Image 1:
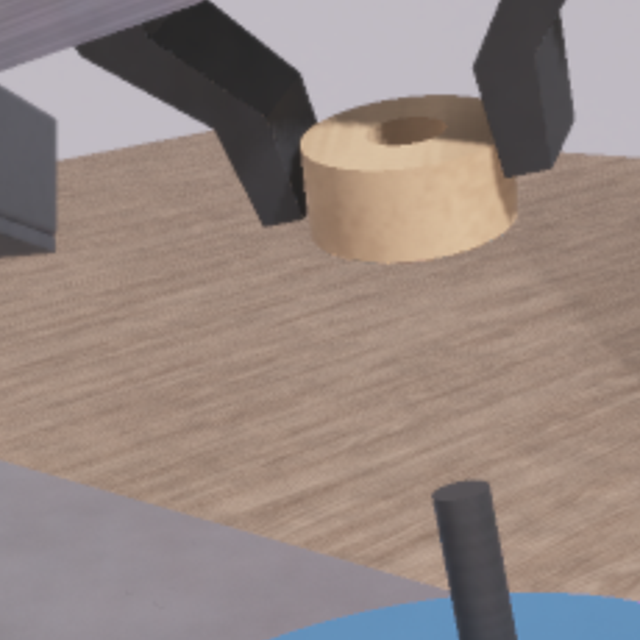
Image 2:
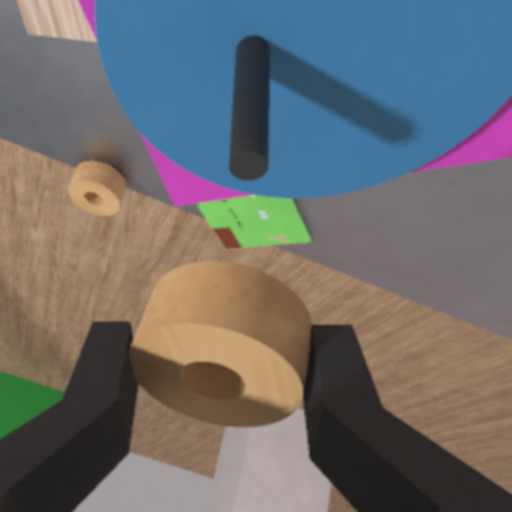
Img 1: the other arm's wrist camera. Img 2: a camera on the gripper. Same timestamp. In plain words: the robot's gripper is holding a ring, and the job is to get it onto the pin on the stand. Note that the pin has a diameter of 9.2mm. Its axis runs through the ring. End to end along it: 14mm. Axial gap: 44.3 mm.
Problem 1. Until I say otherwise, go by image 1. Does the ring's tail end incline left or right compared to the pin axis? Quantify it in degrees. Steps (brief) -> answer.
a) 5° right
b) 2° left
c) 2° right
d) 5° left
Leading end at (412, 222)
10 mm back along its center line: (407, 156)
If it were straight, that would be at (400, 154)
The difference has a component of 6.7 px right
At about 7.09 px/mm, that's 6.7 / 7.09 = 0.9 mm
Its tail end leans asin(0.9 / 10) = 5° that way, so its leading end points left
Answer: a

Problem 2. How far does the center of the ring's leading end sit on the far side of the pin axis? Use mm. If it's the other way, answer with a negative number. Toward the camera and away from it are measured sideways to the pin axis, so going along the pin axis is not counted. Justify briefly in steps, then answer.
Image 1: leading end at (412, 222), pin at (460, 490)
Image 2: leading end at (229, 319), pin at (248, 166)
Let g be the gap along the axis, d the offset away from image 1's camera, and s the offset to the right in image 1
s ≈ 0.2 mm
In image 1 it looks 40.0 mm out along the axis: 0.95 g + 0.31 d = 40.0
In image 2 it looks 27.0 mm out along the axis: 0.71 g + 0.66 d + 0.23 s = 27.0
Solving: g = 44.3 mm, d = -6.9 mm
Answer: -6.9

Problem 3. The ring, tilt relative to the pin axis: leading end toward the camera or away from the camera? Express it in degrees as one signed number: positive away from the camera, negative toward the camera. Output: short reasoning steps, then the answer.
If it were straight, the ring would be seen about 81° from end-on
It's seen about 68° from end-on
Its tail end leans 81 - 68 = 13° toward the camera, so its leading end points away from the camera
Answer: 13
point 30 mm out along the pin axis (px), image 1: (427, 306)
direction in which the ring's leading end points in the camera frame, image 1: [0.17, 0.84, 0.52]
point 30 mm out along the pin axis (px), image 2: (244, 274)
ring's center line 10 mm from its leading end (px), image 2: (217, 363)
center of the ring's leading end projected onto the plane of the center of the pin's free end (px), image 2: (238, 145)
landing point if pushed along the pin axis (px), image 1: (464, 503)
